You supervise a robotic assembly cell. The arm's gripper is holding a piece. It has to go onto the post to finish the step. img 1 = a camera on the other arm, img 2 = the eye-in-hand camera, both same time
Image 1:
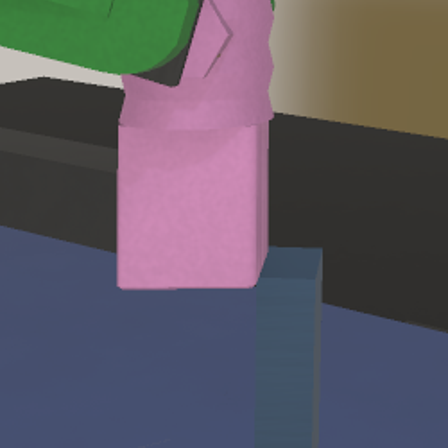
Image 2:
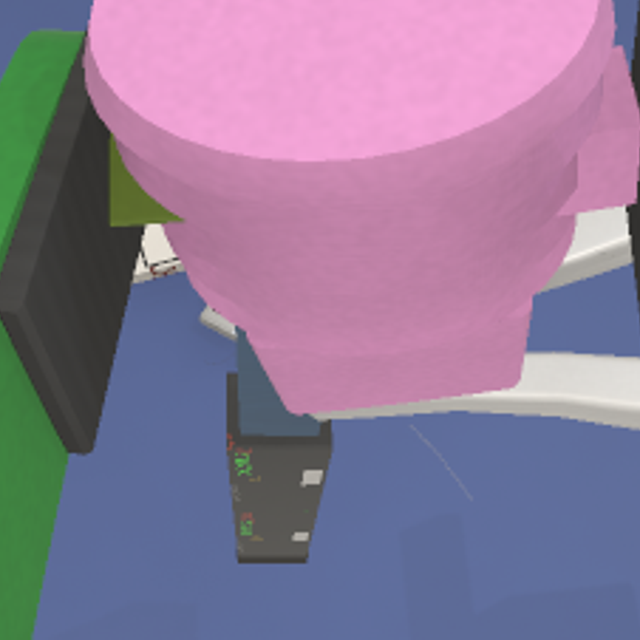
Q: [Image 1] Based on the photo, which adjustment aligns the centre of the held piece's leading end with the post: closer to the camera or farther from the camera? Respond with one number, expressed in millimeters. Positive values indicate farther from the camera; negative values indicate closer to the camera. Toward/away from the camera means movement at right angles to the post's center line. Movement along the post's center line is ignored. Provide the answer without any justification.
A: 6.2

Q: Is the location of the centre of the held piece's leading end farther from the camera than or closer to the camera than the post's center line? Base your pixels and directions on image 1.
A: closer

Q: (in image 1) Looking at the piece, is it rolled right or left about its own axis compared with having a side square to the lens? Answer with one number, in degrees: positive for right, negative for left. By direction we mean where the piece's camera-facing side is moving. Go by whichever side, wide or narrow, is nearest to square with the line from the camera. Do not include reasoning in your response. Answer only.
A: -8

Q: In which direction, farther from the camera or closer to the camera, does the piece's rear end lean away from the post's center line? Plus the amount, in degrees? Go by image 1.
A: farther, 9°

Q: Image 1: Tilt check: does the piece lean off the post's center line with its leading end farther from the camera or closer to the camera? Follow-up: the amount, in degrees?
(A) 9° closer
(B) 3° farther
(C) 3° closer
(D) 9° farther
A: A

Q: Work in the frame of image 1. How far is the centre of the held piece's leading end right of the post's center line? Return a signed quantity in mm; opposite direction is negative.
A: -12.1

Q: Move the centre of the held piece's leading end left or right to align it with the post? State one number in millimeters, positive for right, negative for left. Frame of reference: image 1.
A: 12.1

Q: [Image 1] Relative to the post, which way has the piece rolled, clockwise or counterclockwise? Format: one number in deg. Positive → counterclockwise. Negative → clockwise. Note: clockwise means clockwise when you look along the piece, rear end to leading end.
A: 3

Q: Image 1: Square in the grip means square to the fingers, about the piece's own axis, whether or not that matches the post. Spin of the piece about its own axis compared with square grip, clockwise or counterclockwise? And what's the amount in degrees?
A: counterclockwise, 8°

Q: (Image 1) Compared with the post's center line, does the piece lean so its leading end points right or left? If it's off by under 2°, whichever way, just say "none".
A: none
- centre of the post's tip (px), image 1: (290, 262)
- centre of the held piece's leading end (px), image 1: (197, 269)
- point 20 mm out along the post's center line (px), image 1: (293, 118)
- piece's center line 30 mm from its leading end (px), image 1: (198, 34)
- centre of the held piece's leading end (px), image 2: (392, 312)
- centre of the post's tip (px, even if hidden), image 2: (292, 206)
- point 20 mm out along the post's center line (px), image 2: (302, 92)
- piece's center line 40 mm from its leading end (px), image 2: (354, 81)
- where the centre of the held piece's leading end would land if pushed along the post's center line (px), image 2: (389, 320)
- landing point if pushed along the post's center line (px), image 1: (197, 283)

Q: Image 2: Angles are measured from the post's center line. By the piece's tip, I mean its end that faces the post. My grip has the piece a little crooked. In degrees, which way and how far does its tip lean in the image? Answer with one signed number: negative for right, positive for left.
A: -8°

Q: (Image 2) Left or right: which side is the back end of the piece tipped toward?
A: Left
